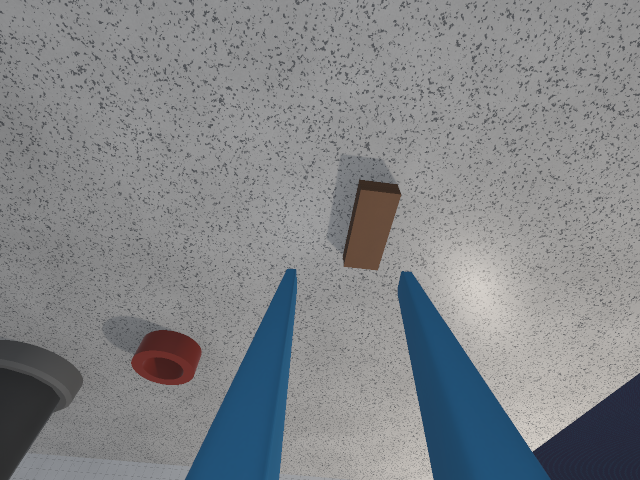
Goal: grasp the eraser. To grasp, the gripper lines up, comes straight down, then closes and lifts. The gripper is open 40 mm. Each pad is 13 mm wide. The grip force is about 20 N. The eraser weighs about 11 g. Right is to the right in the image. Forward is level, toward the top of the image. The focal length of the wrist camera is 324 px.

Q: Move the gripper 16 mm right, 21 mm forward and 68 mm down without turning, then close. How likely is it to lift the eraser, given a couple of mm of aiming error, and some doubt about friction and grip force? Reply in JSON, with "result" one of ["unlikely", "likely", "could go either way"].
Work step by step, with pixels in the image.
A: Open fingertips: [336, 159] and [413, 161]
Their height above the table: 3 mm
Way in: clear.
Between the pads: nothing. They close 6 mm to the side of it.
Answer: {"result": "unlikely"}
